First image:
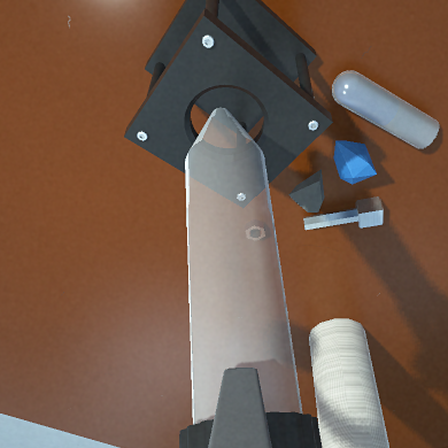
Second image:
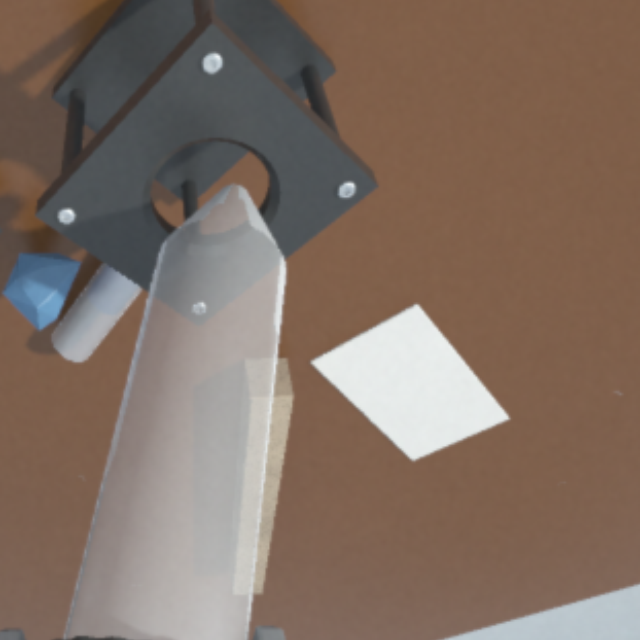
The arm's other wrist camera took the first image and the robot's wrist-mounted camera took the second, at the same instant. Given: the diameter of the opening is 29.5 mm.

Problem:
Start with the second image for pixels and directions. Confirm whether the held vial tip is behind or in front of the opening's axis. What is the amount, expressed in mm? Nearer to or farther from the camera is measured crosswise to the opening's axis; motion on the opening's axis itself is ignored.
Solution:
1 mm in front
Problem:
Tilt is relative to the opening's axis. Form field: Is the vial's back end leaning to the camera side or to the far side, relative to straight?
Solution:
The back end leans 2° to the far side.
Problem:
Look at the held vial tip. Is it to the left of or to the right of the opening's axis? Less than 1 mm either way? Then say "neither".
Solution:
right
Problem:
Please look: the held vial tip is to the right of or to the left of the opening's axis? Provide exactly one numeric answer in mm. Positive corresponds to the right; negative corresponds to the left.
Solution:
6
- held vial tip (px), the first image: [220, 115]
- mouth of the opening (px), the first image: [226, 126]
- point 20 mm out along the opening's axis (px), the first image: [225, 156]
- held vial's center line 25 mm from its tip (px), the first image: [225, 163]
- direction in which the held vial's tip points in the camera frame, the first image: [-0.10, -0.87, 0.49]
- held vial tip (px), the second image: [233, 196]
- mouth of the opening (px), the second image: [211, 201]
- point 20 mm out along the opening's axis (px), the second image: [216, 253]
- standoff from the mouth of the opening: 1 mm
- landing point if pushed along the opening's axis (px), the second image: [233, 194]
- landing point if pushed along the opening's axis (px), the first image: [220, 113]
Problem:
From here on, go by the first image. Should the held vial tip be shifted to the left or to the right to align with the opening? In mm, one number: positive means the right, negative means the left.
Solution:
3
